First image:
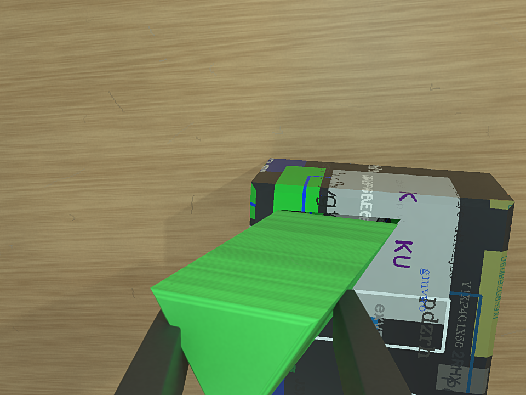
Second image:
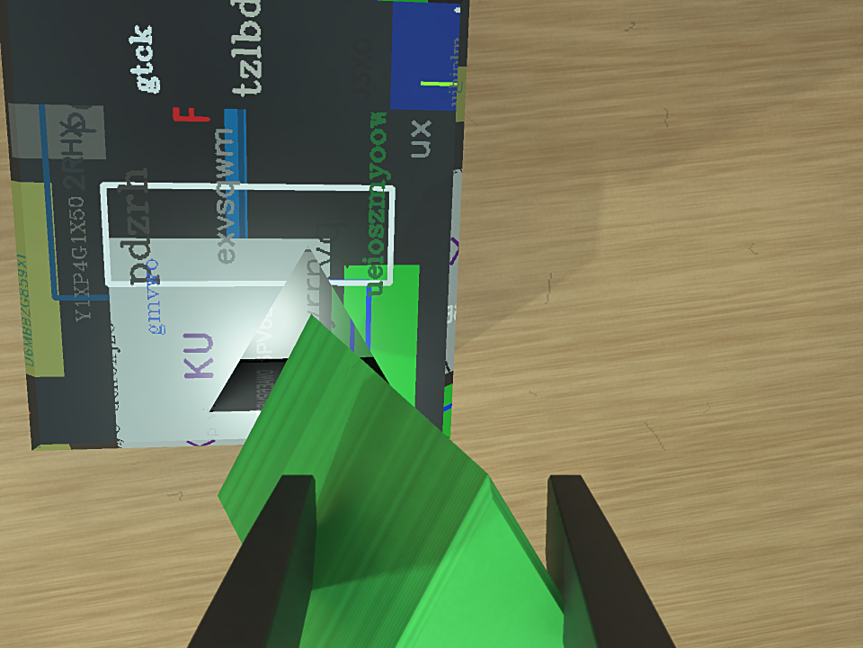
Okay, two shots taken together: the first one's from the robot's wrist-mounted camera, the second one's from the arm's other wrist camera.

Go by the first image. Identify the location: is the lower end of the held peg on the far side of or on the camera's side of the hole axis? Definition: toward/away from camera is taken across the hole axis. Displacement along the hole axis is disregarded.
Camera's side

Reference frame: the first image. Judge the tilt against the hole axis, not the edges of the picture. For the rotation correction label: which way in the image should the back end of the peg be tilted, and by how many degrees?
Right, 14°

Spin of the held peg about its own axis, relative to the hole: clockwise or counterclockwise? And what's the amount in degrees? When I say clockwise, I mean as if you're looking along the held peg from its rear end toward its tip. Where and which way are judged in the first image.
Counterclockwise, 2°

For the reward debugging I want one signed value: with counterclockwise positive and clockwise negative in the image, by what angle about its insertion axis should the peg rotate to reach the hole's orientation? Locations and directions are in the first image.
-2°
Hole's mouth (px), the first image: (337, 247)
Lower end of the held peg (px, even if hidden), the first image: (335, 249)
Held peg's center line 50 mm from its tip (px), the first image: (261, 321)
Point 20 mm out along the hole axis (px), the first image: (333, 271)
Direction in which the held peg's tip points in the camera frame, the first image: [0.40, -0.21, 0.89]
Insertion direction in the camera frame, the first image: [0.16, -0.25, 0.95]
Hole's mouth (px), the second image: (307, 356)
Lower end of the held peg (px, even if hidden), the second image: (312, 422)
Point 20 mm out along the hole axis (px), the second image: (313, 394)
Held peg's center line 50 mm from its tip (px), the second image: (433, 569)
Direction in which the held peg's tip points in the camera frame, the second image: [-0.40, -0.28, 0.87]
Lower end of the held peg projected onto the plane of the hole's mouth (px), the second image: (307, 385)
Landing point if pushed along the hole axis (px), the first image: (339, 229)

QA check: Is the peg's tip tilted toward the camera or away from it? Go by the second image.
The tip is tilted 3° toward the camera.

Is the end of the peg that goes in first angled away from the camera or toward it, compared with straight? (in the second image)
toward

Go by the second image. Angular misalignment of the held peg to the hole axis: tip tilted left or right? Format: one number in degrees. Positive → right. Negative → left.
-14

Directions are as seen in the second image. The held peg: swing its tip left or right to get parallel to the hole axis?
Right
